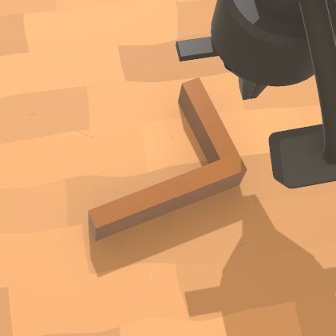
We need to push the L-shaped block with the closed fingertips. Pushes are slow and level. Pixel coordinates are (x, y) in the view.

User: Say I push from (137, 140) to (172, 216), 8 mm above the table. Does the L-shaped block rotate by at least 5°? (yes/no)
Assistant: yes
